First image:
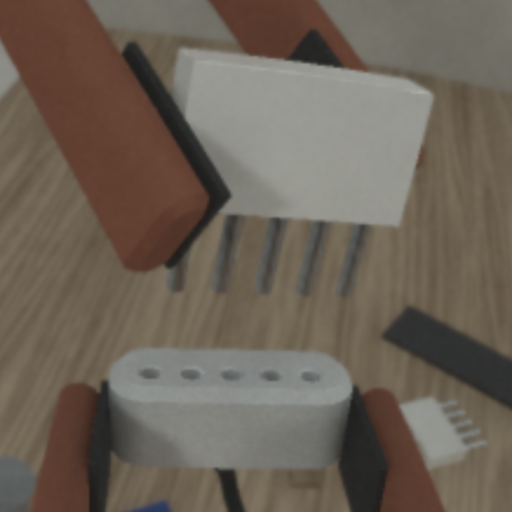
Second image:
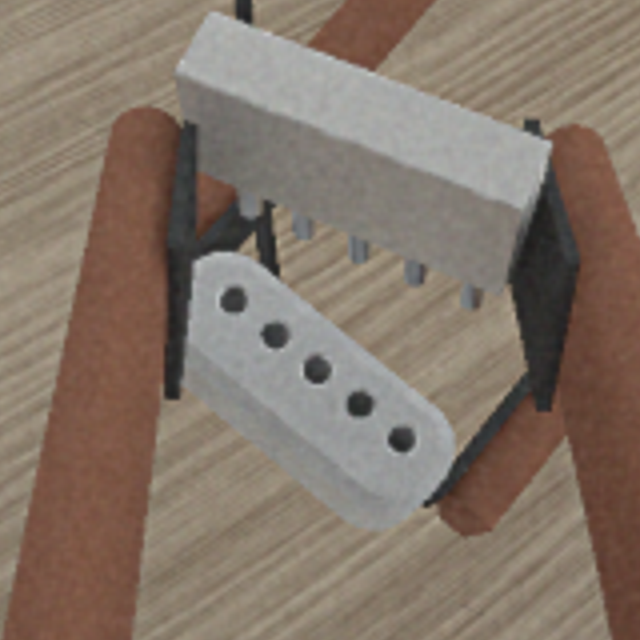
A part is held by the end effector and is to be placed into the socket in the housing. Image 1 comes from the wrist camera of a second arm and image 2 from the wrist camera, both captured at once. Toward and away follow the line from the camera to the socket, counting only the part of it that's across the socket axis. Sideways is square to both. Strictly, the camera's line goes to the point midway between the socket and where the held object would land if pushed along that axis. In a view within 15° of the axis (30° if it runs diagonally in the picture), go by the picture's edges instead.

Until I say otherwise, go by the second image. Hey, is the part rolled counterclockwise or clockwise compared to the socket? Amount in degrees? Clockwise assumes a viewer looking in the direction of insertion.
counterclockwise, 14.0°
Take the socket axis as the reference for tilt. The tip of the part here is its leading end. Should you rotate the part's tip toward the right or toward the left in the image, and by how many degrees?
Toward the left, 7.6°
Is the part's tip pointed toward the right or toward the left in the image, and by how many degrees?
Toward the right, 7.6°
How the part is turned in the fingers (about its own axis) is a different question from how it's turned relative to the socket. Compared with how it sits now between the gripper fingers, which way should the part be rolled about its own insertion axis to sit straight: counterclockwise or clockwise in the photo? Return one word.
counterclockwise
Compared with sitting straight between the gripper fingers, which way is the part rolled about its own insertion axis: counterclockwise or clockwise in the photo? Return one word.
clockwise
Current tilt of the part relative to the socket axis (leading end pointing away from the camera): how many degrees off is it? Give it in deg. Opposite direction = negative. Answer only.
-2.4
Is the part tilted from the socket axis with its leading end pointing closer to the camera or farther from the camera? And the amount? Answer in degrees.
closer, 2.4°
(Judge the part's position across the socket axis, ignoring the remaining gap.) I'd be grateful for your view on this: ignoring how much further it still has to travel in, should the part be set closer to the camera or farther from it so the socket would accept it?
closer
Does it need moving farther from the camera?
No.
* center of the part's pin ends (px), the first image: [262, 290]
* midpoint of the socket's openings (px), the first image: [231, 373]
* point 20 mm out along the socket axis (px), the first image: [236, 283]
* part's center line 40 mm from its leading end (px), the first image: [310, 69]
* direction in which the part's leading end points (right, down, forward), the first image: [-0.13, 0.82, 0.55]
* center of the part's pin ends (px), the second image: [359, 253]
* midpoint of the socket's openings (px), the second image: [317, 369]
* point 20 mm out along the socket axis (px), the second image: [331, 333]
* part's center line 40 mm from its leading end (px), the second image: [360, 106]
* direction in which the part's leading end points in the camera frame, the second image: [0.09, 0.50, 0.86]
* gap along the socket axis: 23.7 mm
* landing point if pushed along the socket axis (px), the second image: [341, 303]
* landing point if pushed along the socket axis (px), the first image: [253, 401]
